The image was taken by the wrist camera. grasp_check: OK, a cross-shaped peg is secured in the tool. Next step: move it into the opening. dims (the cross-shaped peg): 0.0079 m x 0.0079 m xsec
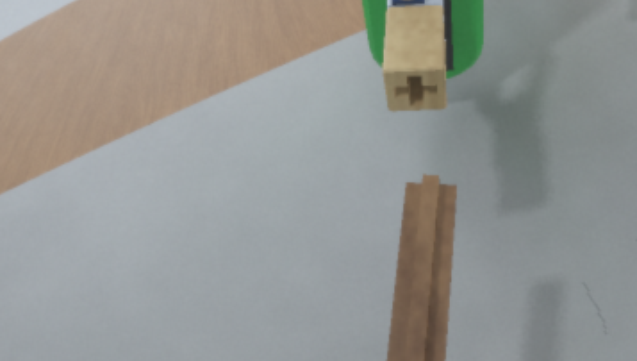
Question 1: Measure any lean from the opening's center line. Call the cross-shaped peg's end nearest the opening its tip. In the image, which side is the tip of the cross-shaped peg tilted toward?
Right
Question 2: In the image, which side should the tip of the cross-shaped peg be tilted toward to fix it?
Left
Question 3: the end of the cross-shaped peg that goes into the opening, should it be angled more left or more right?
left
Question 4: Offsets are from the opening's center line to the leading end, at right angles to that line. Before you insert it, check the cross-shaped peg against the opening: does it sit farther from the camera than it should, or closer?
Closer
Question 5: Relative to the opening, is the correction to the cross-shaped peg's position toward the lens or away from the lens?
Away from the lens
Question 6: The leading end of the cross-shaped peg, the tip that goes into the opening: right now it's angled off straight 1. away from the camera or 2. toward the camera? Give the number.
2
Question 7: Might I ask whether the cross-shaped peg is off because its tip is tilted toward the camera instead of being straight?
Yes
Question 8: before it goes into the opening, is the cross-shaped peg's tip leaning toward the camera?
yes
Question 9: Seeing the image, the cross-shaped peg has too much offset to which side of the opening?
The right
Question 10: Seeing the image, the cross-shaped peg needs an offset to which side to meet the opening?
The left
